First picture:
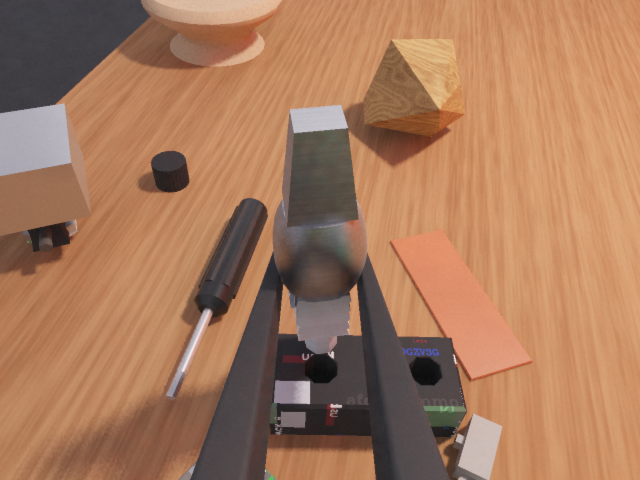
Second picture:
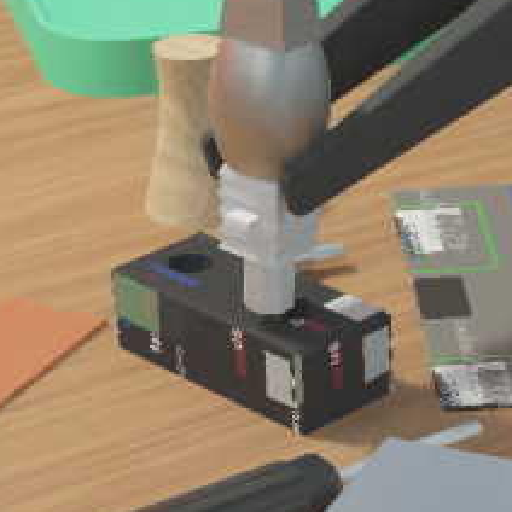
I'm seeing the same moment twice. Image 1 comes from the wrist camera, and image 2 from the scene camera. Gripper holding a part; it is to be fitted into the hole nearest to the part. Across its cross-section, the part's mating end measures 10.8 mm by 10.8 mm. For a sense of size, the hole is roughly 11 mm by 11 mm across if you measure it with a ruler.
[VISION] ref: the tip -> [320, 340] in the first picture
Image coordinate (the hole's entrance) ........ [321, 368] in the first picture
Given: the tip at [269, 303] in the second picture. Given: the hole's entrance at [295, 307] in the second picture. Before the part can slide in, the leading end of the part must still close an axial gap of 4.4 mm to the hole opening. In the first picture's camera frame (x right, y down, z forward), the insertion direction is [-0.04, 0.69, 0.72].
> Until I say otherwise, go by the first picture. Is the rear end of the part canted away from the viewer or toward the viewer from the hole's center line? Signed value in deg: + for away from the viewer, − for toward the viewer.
-2
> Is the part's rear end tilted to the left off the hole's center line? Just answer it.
yes
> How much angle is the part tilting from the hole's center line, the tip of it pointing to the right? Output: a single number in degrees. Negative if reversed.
3
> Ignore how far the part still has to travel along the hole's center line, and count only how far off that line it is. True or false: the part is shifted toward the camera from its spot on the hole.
False
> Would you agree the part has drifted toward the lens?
No
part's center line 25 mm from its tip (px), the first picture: [320, 298]
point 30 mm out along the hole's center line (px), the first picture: [325, 318]
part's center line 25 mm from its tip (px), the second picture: [269, 205]
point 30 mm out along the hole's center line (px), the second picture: [290, 190]
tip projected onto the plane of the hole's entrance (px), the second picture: [270, 320]
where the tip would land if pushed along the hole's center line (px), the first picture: [320, 347]
